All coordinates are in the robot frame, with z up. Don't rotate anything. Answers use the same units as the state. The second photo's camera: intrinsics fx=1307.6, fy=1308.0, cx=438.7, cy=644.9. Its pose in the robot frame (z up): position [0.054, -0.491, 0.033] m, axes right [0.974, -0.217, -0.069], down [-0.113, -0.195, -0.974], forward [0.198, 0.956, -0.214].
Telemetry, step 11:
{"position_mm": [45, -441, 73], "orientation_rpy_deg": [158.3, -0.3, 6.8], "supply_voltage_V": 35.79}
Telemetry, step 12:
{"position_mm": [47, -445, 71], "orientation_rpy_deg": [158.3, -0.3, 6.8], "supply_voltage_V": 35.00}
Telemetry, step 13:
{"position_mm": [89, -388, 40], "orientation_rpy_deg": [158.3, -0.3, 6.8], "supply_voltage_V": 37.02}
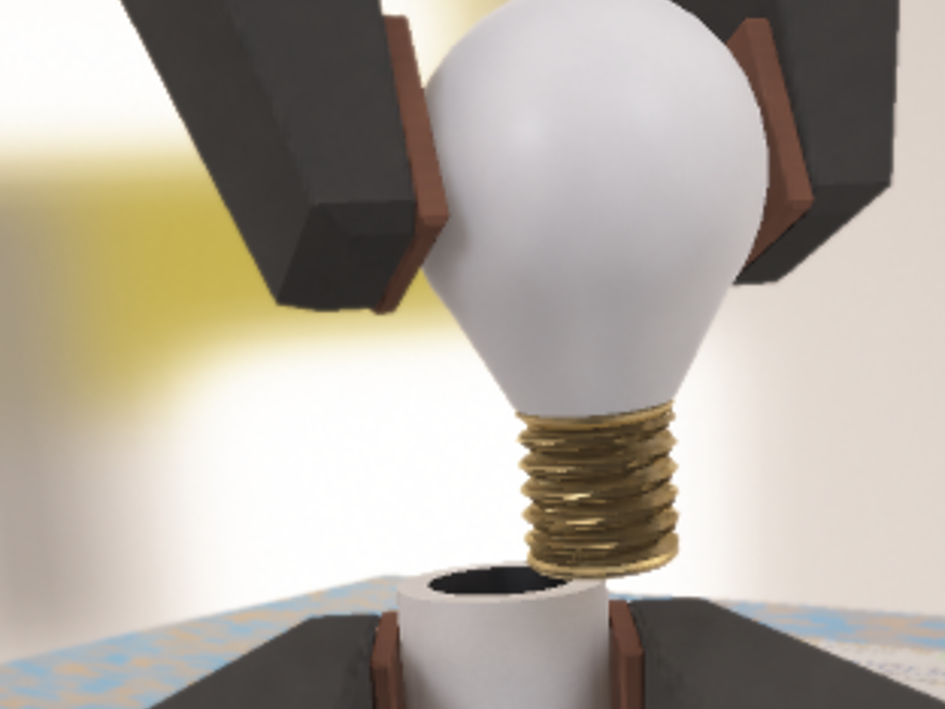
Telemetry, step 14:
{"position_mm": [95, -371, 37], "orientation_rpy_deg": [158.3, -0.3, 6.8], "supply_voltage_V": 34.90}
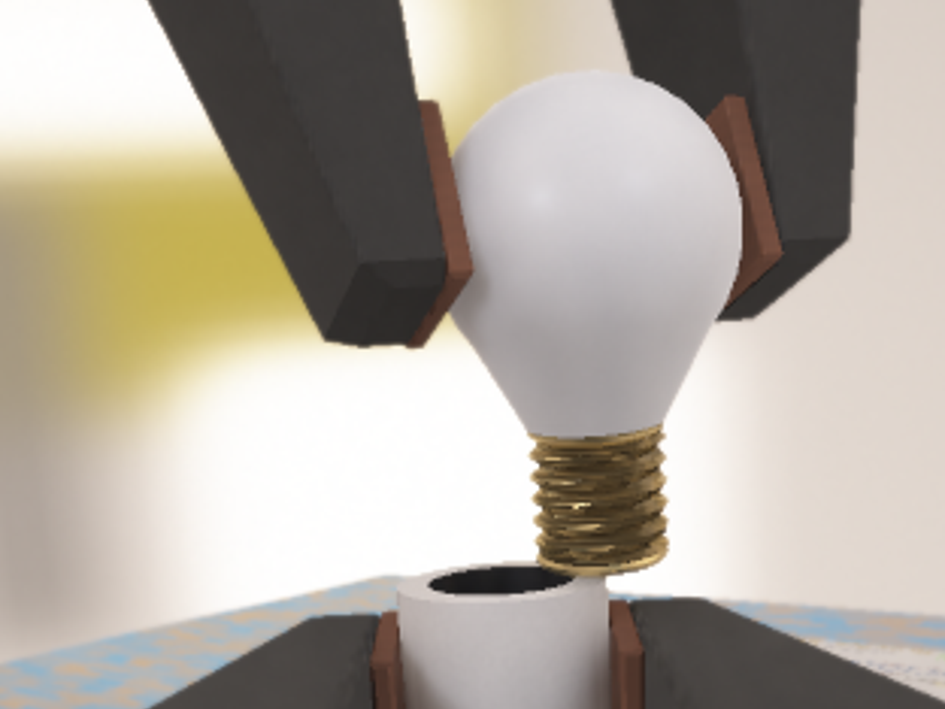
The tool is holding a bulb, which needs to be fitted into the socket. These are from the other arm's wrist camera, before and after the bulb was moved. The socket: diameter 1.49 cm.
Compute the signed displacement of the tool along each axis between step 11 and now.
[50, 70, -36]
